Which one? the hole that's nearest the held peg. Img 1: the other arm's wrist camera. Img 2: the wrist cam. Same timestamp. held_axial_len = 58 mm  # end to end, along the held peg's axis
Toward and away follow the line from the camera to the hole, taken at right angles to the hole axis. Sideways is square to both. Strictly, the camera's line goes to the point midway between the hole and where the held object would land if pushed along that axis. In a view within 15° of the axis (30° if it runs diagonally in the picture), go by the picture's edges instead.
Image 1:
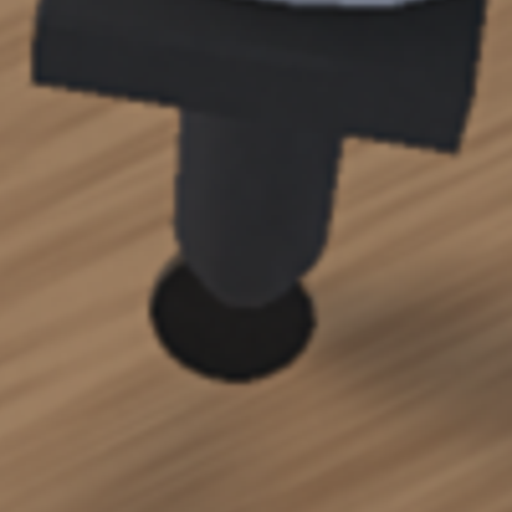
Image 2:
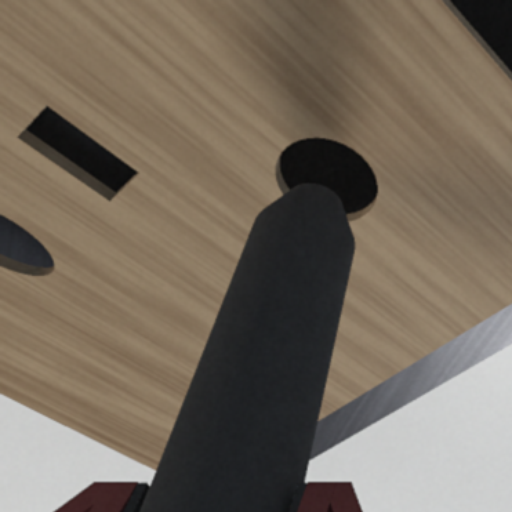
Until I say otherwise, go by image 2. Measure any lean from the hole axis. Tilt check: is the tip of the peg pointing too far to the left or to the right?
left

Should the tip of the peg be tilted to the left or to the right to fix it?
The tip should be tilted to the right.

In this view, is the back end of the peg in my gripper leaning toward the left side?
No
